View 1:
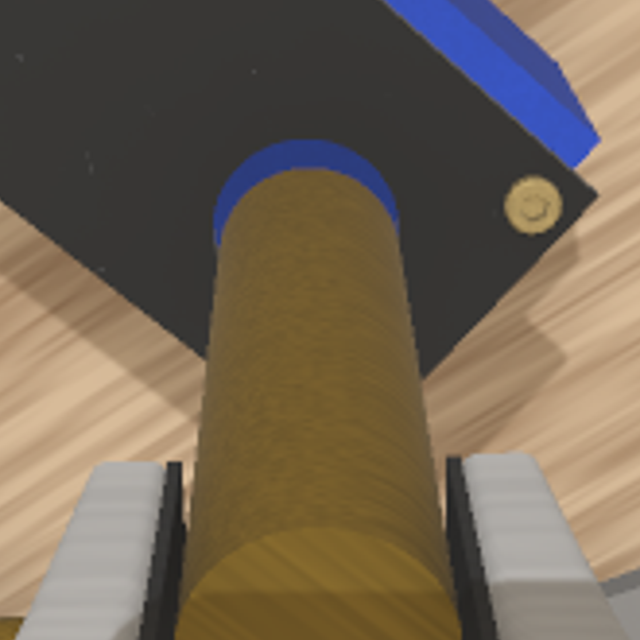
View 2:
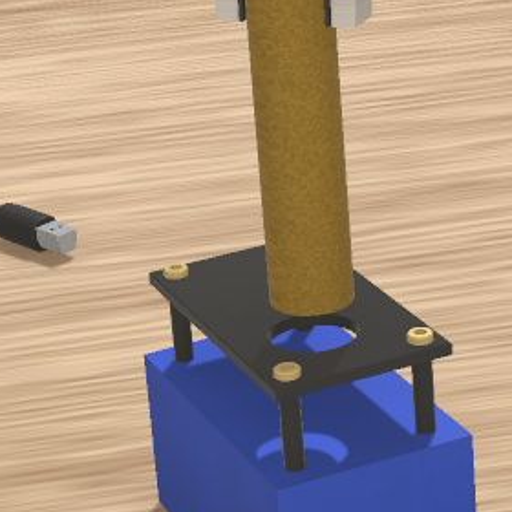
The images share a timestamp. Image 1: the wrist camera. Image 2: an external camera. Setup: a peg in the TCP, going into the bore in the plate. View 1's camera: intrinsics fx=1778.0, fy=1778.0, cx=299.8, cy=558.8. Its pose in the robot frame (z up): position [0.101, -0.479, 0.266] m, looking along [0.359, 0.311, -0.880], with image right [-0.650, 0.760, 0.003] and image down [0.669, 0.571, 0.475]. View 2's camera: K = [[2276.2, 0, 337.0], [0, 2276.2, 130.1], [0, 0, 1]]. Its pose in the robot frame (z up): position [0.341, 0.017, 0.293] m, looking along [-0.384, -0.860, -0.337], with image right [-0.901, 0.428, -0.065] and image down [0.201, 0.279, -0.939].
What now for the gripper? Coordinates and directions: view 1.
It's lined up and straight, so guide it straight in.
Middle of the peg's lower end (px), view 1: (309, 256)
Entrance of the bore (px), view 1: (305, 231)
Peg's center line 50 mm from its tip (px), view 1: (313, 443)
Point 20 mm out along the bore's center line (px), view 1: (306, 290)
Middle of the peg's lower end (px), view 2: (312, 298)
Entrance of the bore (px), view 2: (313, 332)
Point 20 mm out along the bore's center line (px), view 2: (307, 254)
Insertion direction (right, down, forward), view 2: [0.07, 0.94, 0.34]
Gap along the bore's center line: 9 mm
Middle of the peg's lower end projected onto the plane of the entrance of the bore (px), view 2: (314, 332)
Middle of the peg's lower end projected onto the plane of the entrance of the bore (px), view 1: (308, 231)
